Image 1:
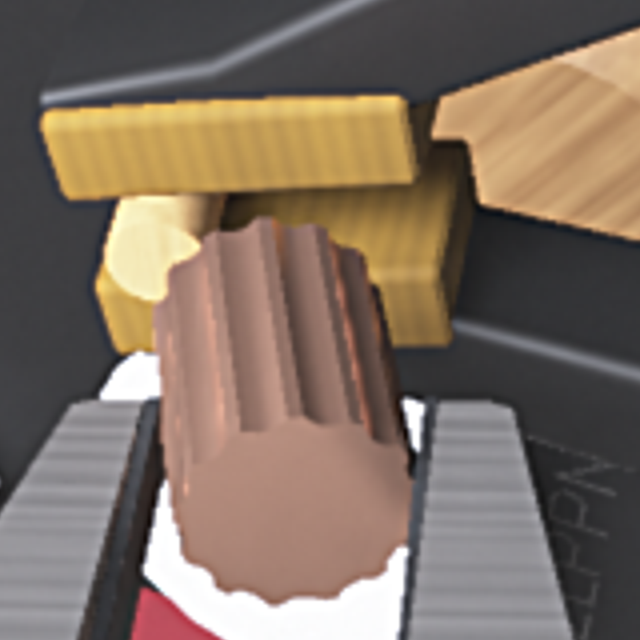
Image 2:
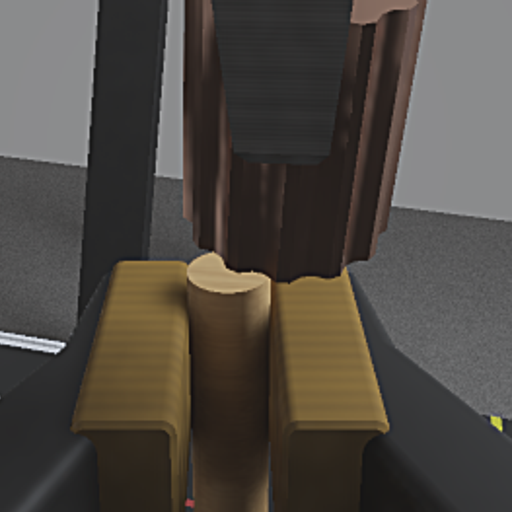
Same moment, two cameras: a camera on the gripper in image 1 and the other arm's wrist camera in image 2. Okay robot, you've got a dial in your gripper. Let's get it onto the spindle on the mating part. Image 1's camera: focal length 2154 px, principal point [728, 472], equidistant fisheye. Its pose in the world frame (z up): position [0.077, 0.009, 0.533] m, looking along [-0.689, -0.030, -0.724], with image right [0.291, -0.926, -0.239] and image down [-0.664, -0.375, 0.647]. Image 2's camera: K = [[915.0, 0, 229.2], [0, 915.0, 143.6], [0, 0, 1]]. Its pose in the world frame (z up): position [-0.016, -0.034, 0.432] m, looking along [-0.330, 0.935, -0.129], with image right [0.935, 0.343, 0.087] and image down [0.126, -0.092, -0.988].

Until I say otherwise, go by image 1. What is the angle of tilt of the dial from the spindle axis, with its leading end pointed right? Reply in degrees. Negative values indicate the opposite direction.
-11.8
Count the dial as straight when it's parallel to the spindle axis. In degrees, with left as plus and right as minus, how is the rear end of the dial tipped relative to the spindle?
-11.8°
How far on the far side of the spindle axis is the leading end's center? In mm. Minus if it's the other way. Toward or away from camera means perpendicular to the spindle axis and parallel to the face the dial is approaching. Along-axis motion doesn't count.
-9
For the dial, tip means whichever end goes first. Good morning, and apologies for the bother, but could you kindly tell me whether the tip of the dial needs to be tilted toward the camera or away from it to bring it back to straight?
Toward
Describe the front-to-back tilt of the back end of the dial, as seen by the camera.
Leaning toward the camera
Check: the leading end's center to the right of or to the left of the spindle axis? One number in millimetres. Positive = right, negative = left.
10
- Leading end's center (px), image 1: [267, 313]
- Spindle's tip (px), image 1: [156, 262]
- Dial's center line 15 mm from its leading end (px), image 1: [286, 441]
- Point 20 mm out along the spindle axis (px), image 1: [112, 434]
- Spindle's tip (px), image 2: [228, 270]
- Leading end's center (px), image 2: [284, 211]
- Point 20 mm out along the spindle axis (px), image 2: [227, 89]
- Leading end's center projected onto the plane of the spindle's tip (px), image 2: [282, 339]
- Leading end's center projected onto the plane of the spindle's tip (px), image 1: [289, 204]
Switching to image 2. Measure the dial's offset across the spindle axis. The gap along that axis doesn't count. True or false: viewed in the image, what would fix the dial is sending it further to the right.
False
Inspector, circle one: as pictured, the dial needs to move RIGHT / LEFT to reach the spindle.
Left
